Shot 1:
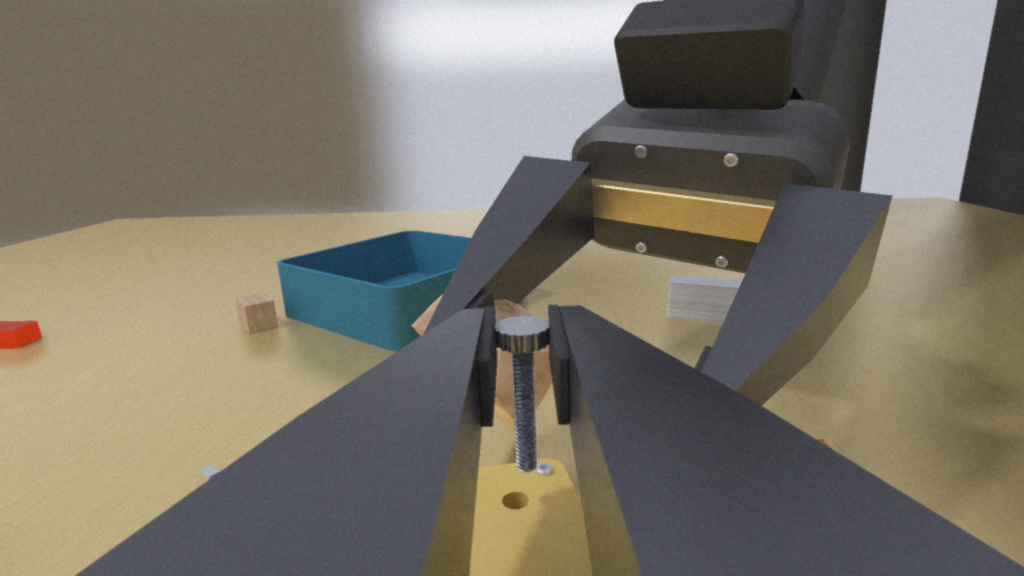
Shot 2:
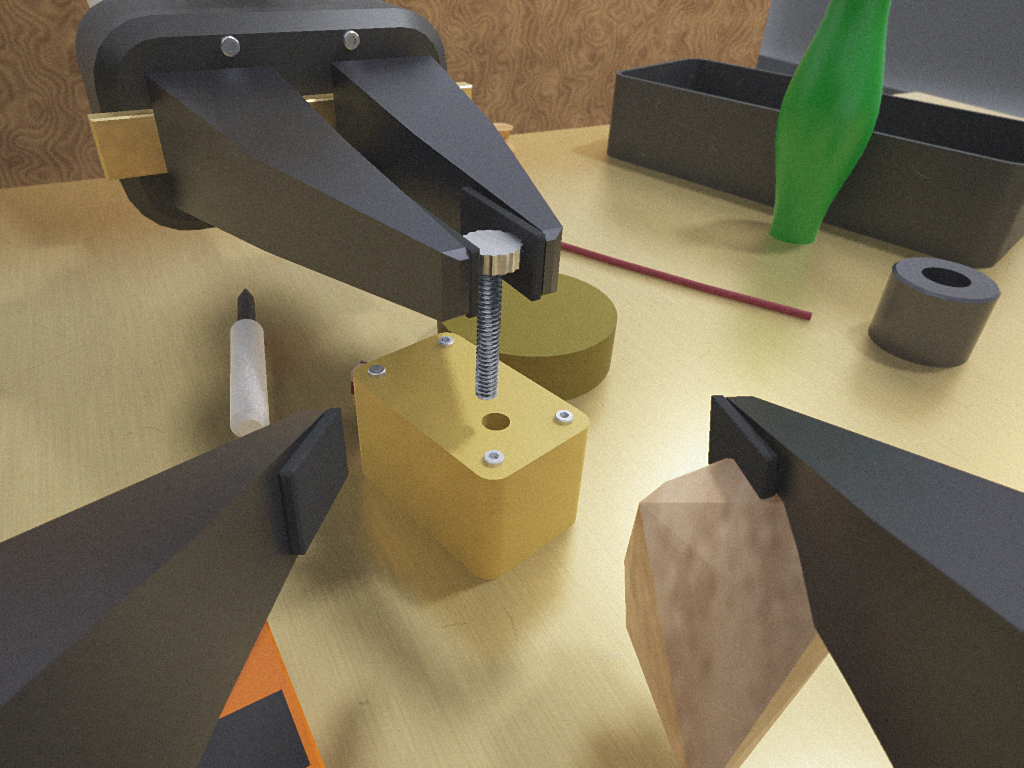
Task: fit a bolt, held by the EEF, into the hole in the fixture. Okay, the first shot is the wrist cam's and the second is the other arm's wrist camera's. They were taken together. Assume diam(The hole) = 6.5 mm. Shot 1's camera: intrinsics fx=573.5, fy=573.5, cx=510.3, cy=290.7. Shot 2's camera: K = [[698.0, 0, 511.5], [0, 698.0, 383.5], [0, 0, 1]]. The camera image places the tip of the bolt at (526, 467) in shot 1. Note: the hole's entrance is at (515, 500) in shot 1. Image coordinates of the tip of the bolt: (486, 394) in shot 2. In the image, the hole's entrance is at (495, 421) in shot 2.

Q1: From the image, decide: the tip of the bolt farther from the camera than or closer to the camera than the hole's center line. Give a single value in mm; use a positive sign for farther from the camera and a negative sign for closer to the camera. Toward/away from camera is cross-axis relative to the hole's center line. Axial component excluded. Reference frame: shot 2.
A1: -1.9
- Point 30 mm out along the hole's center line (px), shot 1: (510, 385)
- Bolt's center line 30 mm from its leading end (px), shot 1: (522, 347)
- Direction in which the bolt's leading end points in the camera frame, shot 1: [0.04, 0.95, 0.30]
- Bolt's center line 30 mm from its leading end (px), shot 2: (490, 267)
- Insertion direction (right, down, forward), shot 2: [-0.05, 0.82, 0.57]
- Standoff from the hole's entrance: 8.8 mm
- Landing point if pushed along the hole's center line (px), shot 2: (485, 426)
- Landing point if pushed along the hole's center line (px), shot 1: (527, 499)
